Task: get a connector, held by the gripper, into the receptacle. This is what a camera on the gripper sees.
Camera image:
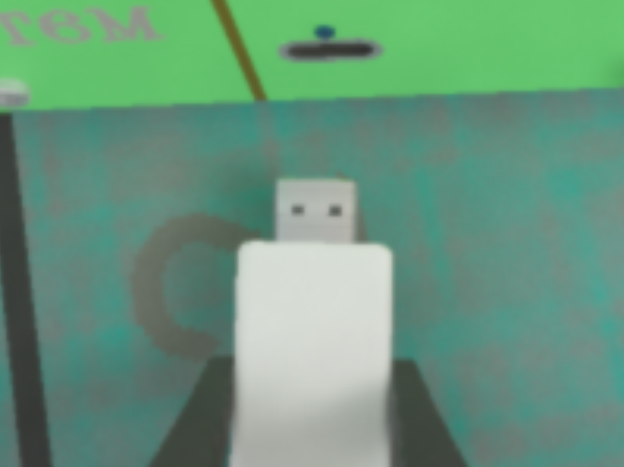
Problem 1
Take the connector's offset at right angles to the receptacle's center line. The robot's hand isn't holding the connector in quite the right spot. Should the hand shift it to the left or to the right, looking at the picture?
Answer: It should shift it to the right.

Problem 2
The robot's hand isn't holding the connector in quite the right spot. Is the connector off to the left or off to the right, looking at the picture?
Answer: It's off to the left.

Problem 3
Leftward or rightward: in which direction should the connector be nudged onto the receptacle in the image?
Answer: Rightward

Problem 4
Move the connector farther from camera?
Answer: No

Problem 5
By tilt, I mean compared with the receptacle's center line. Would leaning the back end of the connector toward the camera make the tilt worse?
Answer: No

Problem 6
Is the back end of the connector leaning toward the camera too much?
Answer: No
